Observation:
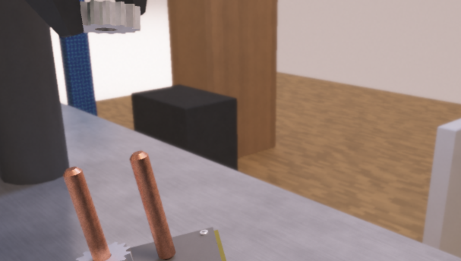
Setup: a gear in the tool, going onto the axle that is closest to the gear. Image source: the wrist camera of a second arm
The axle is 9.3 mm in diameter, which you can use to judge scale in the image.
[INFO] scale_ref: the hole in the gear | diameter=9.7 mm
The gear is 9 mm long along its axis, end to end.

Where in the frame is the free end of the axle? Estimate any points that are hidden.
(137, 152)

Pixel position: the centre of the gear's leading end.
(106, 29)

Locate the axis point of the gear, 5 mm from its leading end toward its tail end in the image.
(105, 17)

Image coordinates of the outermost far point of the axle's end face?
(137, 151)

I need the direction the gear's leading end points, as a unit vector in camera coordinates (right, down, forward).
[0.00, 0.99, 0.13]

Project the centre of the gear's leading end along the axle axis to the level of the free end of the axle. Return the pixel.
(141, 152)

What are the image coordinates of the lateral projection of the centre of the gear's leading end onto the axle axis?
(102, 30)

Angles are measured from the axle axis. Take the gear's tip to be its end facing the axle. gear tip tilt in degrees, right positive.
-14

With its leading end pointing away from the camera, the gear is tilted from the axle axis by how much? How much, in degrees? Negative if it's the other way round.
-13

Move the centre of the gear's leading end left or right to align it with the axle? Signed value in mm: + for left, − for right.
1.8

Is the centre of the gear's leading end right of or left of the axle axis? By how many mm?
Right, 1.8 mm
